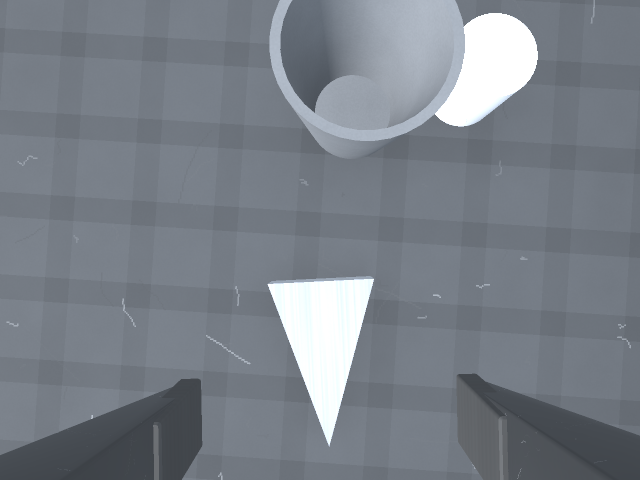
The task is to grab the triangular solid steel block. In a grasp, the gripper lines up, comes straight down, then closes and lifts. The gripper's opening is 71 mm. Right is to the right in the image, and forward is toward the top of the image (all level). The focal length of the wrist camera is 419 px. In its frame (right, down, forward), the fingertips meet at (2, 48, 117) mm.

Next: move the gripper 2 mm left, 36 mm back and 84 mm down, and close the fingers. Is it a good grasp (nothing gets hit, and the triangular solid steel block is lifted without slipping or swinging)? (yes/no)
yes

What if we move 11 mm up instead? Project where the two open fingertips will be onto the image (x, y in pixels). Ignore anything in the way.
(189, 430) and (470, 425)

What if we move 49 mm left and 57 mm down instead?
(125, 357) and (295, 353)
